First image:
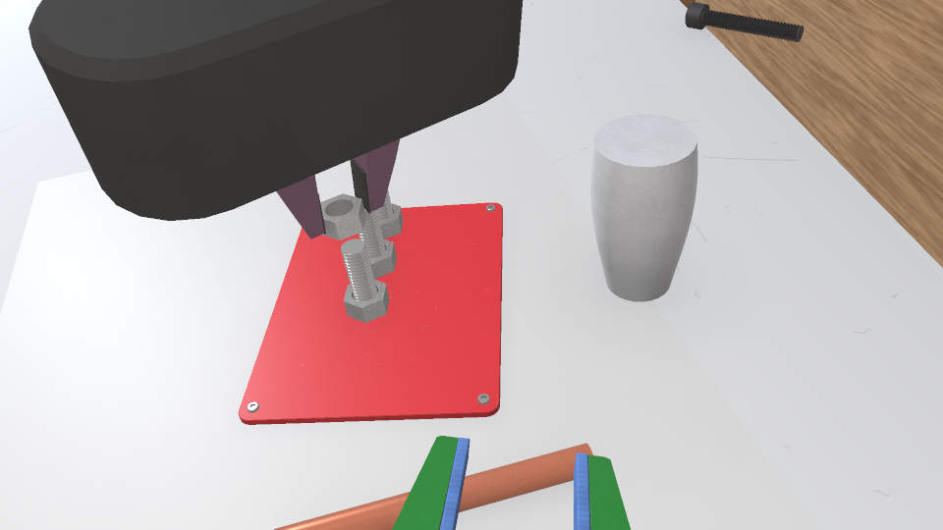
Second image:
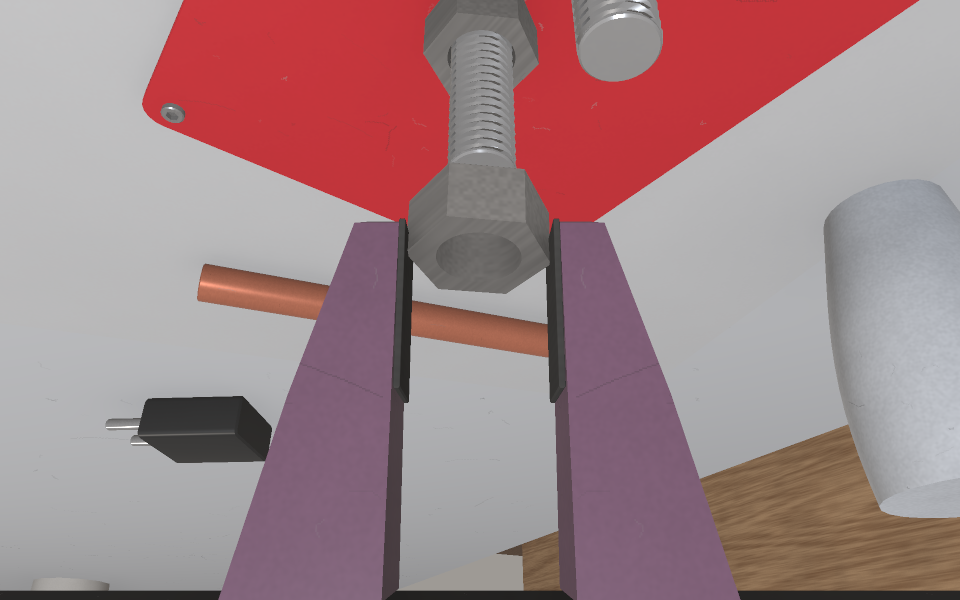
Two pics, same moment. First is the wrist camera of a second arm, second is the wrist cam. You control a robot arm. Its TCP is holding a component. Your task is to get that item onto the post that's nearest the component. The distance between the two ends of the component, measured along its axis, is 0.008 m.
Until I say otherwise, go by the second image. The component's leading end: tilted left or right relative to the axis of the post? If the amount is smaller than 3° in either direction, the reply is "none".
none
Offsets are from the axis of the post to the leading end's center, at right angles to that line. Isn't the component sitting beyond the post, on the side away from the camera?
No
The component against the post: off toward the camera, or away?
toward the camera
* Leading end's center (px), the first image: (344, 226)
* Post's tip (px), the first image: (353, 246)
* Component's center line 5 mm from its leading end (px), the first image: (341, 215)
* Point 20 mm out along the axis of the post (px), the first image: (342, 203)
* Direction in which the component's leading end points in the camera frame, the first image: [0.13, 0.76, 0.63]
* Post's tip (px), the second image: (481, 174)
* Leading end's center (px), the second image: (479, 205)
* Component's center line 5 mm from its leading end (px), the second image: (479, 235)
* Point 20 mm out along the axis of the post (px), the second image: (482, 295)
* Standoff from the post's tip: 8 mm
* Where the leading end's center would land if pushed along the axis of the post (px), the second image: (479, 159)
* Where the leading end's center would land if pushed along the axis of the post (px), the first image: (348, 242)
